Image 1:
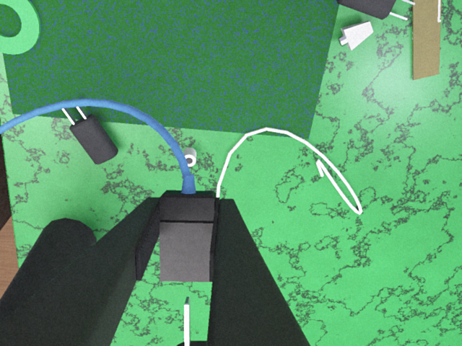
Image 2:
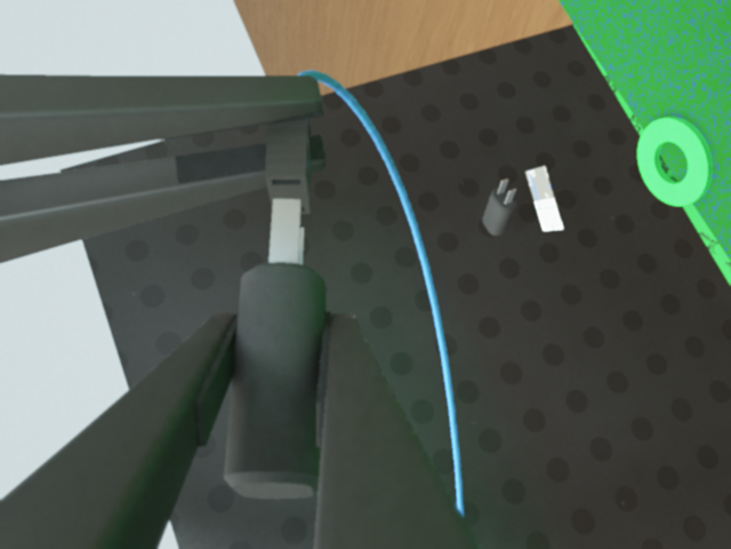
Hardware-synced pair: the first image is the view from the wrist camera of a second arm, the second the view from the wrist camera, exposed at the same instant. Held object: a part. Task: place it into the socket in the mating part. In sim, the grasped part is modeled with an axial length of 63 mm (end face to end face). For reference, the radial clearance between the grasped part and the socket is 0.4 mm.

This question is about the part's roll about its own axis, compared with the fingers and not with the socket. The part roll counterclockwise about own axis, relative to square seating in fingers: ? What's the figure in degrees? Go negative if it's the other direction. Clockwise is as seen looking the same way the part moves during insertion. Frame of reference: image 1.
0
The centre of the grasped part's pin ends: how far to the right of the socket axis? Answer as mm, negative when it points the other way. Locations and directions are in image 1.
6
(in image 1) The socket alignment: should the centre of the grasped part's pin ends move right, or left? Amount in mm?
left, 6 mm
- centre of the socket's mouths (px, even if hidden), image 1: [188, 276]
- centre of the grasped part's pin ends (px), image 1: [205, 299]
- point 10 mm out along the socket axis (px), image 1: [188, 303]
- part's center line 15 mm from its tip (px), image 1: [205, 340]
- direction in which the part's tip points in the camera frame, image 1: [0.00, -0.99, -0.11]
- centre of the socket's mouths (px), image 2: [288, 196]
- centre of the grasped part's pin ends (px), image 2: [289, 214]
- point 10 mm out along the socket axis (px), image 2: [288, 230]
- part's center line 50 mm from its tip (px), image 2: [278, 423]
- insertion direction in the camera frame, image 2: [-0.03, -0.90, 0.43]
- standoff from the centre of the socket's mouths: 9 mm
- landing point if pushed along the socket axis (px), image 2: [290, 182]
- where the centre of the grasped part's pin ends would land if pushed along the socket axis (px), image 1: [205, 275]
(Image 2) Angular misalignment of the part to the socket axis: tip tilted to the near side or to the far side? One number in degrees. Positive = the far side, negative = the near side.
1
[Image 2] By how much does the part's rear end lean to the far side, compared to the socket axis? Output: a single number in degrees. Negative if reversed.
-1
